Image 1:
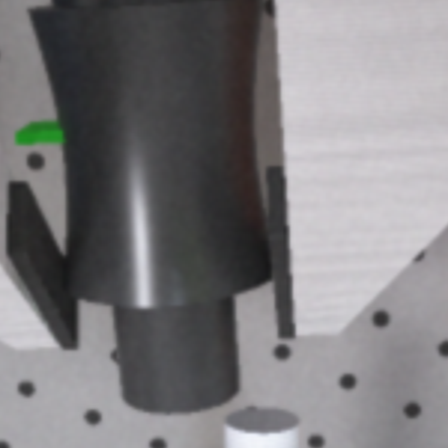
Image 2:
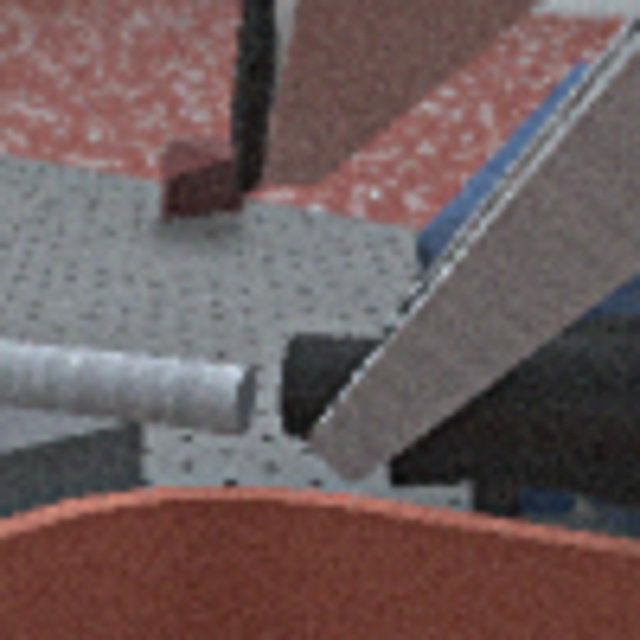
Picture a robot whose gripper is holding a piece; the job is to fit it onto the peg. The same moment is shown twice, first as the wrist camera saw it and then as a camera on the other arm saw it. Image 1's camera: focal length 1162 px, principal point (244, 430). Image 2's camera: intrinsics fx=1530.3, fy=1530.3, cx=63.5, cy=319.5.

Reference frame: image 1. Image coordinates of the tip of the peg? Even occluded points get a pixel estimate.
(262, 420)

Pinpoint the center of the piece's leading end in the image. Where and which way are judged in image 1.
(181, 393)

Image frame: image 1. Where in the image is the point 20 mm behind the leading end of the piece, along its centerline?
(162, 180)

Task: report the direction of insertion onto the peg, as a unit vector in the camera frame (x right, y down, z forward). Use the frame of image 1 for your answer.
[0.00, 0.93, 0.37]

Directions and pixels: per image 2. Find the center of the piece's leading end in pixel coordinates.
(291, 385)

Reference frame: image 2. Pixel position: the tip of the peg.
(245, 402)

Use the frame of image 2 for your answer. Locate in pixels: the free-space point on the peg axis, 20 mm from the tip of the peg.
(445, 426)

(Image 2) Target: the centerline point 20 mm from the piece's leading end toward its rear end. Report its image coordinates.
(487, 399)

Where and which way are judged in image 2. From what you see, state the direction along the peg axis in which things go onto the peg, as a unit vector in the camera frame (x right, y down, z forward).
[-0.91, -0.09, 0.41]

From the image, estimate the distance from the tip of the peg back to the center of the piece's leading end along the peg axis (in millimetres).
2.5

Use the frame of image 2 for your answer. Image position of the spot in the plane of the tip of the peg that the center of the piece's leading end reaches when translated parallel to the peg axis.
(268, 382)

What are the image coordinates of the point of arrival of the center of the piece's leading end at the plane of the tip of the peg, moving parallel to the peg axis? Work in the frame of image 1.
(182, 418)

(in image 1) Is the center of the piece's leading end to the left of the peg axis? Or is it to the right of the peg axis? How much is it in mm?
7.6 mm left

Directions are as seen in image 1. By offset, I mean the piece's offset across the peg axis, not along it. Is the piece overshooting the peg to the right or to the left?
left

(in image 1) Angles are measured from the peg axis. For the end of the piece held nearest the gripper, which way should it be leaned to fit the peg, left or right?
right

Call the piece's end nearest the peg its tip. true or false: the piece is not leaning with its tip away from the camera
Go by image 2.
true
